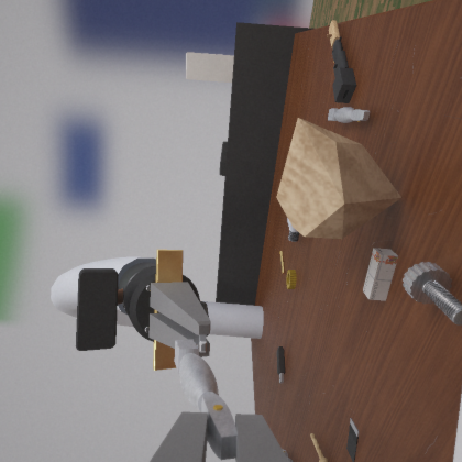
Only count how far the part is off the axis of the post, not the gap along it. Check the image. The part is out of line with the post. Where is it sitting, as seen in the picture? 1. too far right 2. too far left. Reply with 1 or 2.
2
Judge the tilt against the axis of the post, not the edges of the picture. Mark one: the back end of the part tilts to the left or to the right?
right
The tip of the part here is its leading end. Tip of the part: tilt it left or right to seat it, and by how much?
Right by 9°
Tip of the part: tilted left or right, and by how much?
Left by 9°
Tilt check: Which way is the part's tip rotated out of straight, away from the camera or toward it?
The tip is rotated 2° away from the camera.
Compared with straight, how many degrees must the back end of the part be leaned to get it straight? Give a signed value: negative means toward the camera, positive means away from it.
+2°
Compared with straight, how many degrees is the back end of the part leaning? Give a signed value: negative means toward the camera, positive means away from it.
-2°
